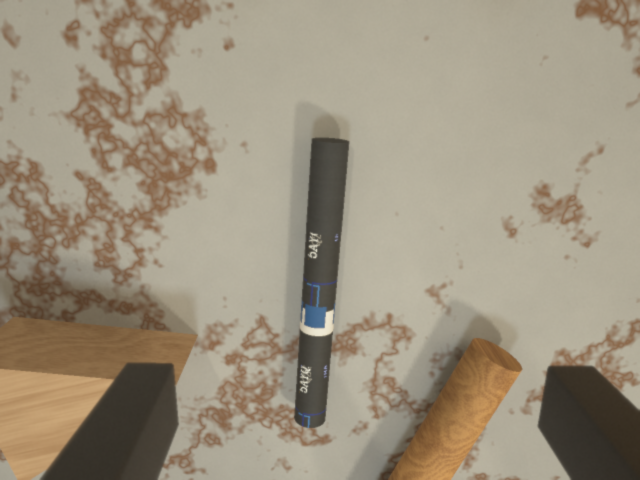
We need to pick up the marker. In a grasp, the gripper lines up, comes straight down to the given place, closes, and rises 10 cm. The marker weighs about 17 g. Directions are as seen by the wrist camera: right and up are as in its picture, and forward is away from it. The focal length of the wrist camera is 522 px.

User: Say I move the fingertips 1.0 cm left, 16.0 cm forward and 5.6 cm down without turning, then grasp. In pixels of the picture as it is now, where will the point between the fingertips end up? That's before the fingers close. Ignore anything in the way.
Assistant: (316, 413)

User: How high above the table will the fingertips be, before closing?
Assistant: 0.8 cm

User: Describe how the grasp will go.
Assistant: It's held firmly, and lifts cleanly.

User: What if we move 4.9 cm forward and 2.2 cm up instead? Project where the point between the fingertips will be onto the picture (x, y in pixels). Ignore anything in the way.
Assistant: (347, 273)

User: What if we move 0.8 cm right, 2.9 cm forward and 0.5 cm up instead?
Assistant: (383, 342)

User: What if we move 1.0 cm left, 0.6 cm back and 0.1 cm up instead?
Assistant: (311, 398)

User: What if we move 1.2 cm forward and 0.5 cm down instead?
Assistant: (356, 404)

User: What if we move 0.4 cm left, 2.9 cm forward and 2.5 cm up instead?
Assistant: (336, 266)
